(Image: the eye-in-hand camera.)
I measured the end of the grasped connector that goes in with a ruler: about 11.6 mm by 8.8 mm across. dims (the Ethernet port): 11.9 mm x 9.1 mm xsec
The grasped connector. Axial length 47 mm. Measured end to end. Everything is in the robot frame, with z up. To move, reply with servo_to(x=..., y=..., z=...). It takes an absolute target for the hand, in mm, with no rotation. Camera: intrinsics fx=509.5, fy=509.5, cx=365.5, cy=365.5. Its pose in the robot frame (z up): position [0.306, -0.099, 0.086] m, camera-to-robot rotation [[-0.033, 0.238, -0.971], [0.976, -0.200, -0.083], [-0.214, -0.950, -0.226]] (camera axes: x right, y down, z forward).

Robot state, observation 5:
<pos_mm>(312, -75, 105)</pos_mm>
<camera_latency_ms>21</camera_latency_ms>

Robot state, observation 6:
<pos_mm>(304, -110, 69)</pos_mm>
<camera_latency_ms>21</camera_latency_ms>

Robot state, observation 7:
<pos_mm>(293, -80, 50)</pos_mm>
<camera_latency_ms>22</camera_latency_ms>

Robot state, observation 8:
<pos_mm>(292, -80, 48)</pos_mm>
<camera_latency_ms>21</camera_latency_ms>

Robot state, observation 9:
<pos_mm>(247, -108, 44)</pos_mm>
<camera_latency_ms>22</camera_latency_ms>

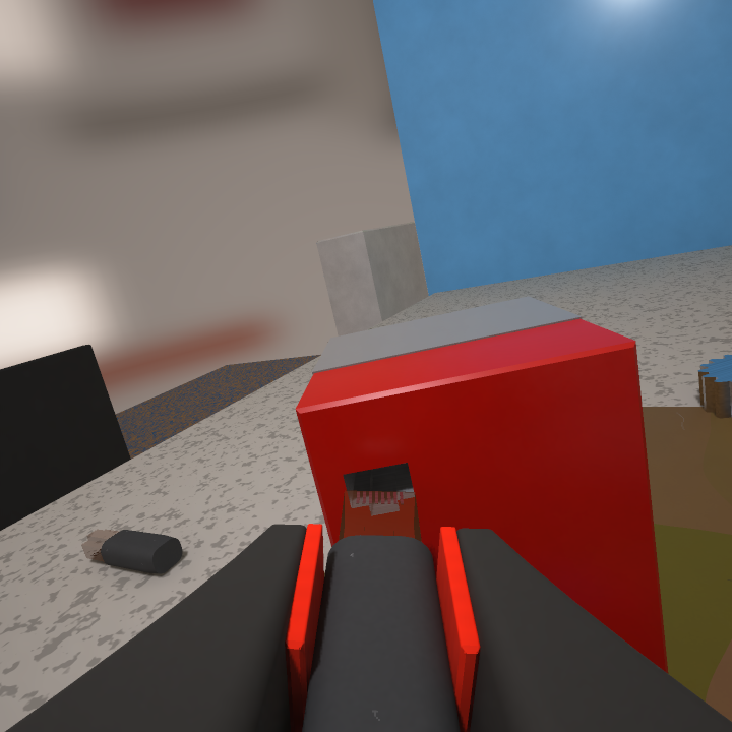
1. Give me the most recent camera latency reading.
22 ms
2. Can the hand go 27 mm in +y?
servo_to(x=247, y=-81, z=44)
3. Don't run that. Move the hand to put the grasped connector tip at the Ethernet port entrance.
servo_to(x=239, y=-108, z=44)
